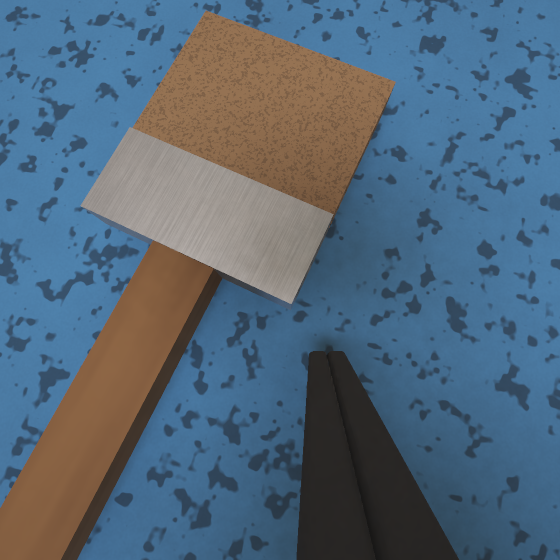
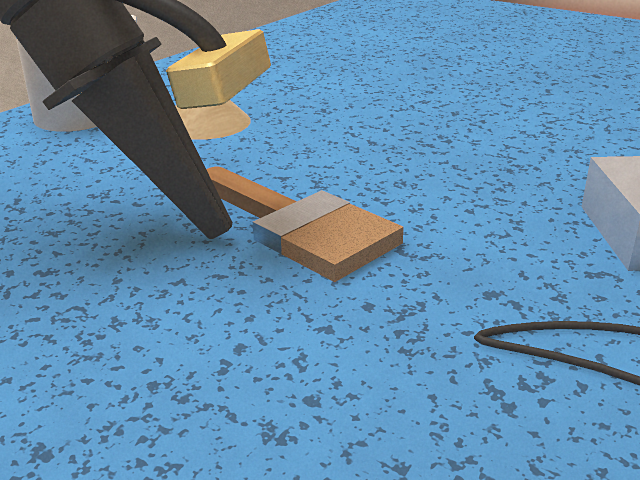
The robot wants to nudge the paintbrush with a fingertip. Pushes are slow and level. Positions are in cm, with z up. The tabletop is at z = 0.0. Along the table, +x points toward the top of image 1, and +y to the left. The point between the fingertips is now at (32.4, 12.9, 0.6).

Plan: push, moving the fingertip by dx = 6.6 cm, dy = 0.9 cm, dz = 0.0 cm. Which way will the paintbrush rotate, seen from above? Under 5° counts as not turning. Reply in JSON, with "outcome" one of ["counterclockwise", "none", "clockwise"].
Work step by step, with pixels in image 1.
The push goes from (325, 375) to (289, 144).
In image 1, it goes mostly up.
The center of mass is at (206, 228).
The push's line passes right of the center of mass.
Pushing up, right of the center of mass, turns it counterclockwise.
Answer: {"outcome": "counterclockwise"}

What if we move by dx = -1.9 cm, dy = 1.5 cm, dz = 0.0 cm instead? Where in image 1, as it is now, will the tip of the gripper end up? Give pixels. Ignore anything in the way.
(267, 456)

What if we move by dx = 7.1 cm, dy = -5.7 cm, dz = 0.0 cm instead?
(512, 127)

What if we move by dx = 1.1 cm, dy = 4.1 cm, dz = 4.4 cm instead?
(53, 318)
